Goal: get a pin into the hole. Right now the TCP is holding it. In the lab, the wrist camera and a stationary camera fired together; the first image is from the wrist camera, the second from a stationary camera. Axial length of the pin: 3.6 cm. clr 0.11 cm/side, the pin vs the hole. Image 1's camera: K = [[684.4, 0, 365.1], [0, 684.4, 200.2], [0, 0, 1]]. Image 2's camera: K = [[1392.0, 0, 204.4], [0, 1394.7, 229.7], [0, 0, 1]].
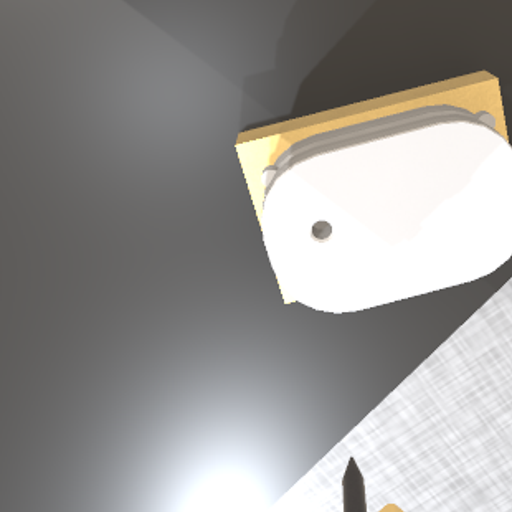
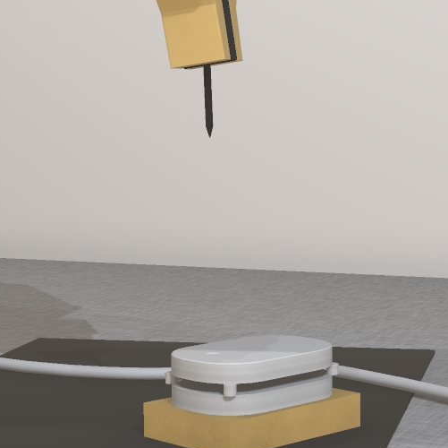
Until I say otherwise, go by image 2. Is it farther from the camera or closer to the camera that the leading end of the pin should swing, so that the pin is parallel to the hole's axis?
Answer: Closer
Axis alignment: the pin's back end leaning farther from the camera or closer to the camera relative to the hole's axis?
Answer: Closer
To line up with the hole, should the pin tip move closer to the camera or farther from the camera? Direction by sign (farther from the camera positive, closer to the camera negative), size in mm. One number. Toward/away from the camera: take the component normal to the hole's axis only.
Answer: -0.6
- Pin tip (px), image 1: [351, 457]
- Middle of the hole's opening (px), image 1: [322, 230]
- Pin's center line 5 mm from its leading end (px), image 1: [353, 484]
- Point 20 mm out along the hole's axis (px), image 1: [325, 263]
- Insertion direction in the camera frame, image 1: [-0.10, -0.33, 0.94]
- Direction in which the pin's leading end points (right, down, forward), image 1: [-0.07, -0.34, 0.94]
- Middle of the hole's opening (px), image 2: [212, 353]
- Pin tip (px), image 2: [209, 137]
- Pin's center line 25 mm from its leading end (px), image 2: [207, 73]
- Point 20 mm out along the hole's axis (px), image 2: [212, 303]
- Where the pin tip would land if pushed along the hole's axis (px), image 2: [212, 353]
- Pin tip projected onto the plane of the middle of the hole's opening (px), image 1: [323, 228]
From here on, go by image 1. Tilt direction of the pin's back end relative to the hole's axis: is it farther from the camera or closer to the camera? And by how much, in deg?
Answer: 0 degrees
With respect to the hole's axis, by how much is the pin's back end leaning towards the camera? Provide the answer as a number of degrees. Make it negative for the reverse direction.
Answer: 0
